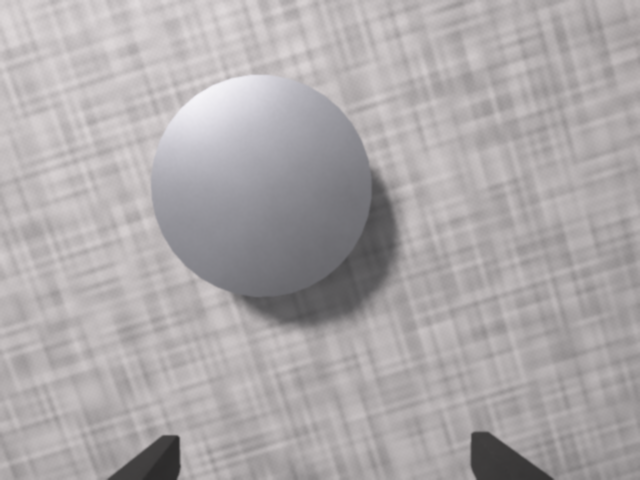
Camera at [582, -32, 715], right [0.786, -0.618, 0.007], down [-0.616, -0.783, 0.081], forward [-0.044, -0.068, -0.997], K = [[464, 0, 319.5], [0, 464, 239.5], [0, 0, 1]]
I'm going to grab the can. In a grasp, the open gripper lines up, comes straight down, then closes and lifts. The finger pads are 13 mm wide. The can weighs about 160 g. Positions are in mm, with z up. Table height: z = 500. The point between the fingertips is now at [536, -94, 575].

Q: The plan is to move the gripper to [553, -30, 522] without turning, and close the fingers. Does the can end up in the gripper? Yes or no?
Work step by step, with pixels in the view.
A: Open fingertips: [148, 243] and [367, 241]
Their height above the table: 22 mm
Way in: clear.
The fingers overlap it by 13 mm from their tips.
Width at the pads: 78 mm
Once gripped, the pads press on it about 20° from head-on.
Weight: about 160 g
Center of mass: [266, 189], 22 mm horizontally from the middle of where it's gripped
The pads can hold that.
Answer: Yes
